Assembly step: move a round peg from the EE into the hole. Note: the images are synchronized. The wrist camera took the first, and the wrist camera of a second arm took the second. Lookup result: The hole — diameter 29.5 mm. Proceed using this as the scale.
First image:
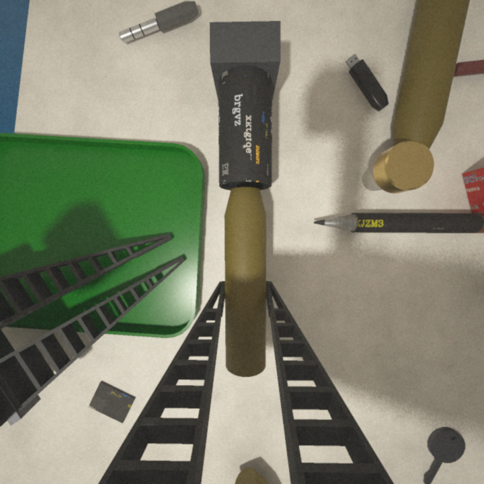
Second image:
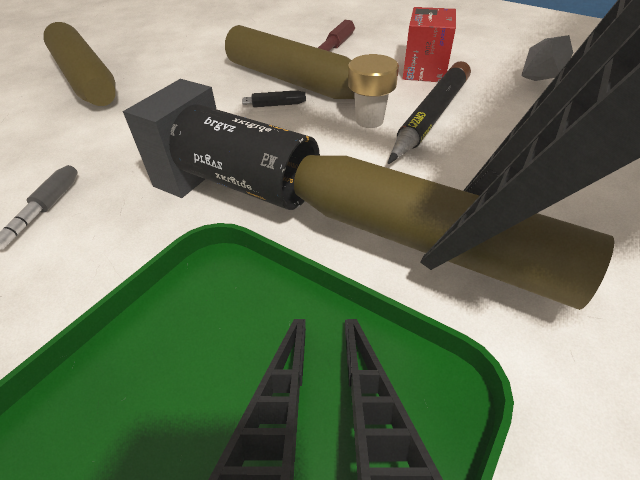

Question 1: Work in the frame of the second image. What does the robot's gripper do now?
It's lined up and straight, so slide it straight in.
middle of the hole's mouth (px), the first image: (245, 186)
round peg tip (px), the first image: (245, 189)
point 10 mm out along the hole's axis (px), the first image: (245, 201)
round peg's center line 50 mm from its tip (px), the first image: (245, 263)
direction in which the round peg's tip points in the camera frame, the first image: [0.00, -1.00, -0.06]
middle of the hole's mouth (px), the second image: (301, 174)
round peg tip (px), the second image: (305, 175)
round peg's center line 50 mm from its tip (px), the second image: (406, 210)
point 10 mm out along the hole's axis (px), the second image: (320, 180)
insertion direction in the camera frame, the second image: [-0.87, -0.35, 0.36]
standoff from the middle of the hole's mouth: 2 mm
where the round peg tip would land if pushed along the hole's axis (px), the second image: (301, 174)
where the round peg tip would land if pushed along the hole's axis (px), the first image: (245, 186)
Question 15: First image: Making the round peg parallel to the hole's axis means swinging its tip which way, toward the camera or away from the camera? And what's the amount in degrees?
0°
